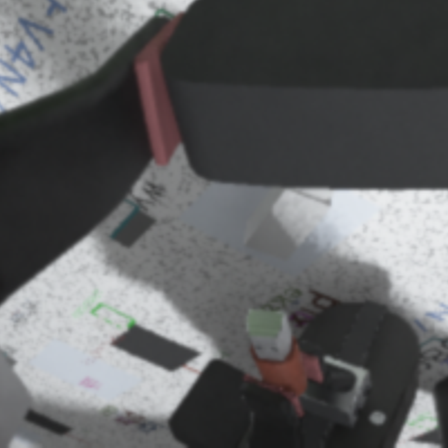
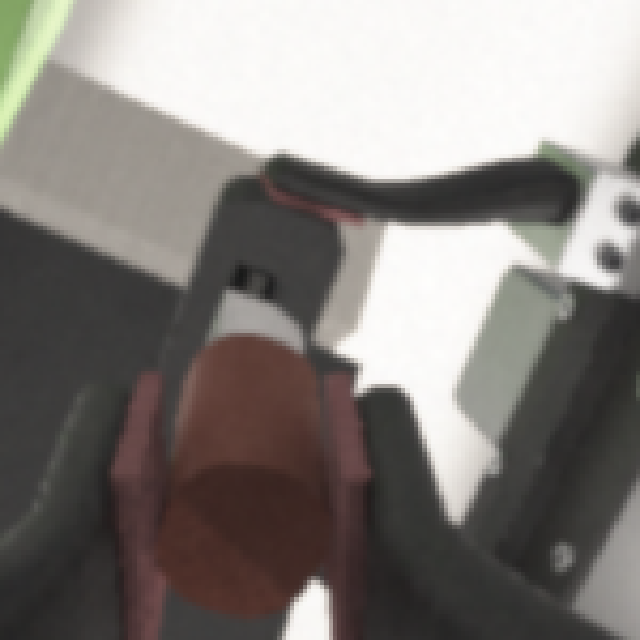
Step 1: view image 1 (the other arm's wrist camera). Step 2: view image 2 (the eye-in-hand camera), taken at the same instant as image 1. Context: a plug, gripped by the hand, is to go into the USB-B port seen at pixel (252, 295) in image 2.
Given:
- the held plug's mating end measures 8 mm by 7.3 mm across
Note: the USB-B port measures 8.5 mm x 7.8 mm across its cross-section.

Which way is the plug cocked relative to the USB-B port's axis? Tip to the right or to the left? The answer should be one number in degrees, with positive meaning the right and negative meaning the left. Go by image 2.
0

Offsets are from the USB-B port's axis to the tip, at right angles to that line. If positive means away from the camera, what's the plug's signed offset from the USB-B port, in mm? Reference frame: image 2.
-17 mm

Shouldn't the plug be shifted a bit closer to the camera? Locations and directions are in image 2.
No
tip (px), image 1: [264, 323]
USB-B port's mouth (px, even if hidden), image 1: [304, 128]
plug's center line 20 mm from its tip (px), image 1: [278, 359]
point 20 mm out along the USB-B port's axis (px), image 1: [317, 221]
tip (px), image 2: [251, 342]
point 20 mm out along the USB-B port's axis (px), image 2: [251, 343]
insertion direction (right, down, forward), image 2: [0.01, -0.24, 0.97]
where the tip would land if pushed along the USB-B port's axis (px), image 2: [257, 181]
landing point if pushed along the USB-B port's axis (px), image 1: [194, 97]

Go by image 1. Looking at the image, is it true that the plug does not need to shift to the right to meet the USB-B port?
No

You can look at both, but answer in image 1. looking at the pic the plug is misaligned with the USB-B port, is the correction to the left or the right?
to the right
